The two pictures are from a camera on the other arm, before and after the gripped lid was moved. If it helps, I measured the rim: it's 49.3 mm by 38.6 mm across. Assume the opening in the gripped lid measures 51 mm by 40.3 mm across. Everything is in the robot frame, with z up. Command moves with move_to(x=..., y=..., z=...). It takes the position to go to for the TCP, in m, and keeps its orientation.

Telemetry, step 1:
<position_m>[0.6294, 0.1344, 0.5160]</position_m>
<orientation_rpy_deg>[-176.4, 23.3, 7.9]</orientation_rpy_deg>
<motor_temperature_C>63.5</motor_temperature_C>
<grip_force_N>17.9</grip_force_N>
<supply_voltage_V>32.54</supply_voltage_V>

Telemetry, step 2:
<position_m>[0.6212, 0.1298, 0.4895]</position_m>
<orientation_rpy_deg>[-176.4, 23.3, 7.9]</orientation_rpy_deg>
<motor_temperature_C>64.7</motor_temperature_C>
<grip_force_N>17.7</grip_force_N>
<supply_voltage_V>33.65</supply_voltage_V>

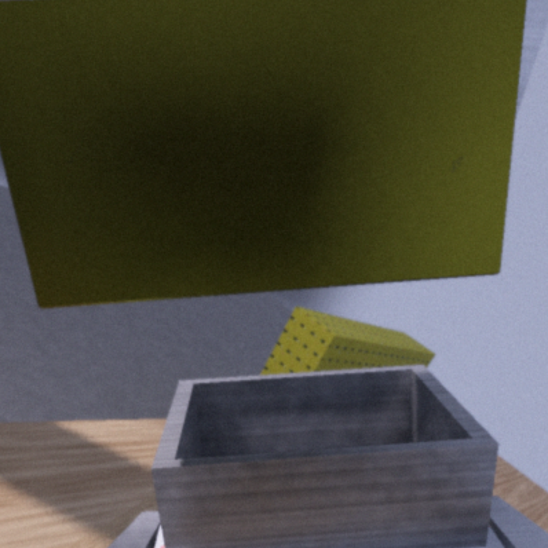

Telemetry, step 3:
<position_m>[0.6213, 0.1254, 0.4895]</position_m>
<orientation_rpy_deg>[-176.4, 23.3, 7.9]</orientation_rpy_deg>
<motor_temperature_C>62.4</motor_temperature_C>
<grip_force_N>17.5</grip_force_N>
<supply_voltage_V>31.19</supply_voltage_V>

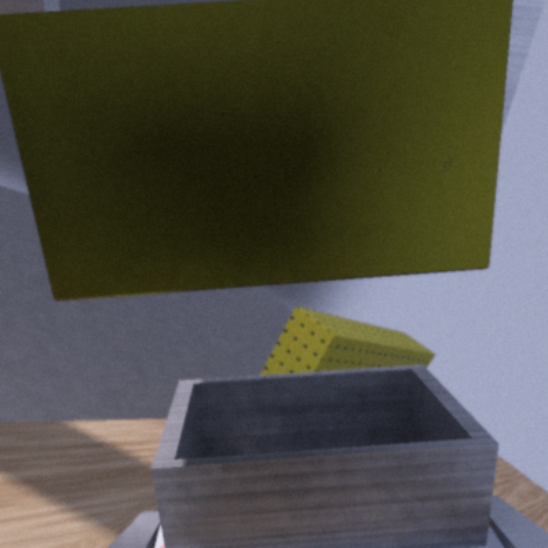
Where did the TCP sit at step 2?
[0.6212, 0.1298, 0.4895]
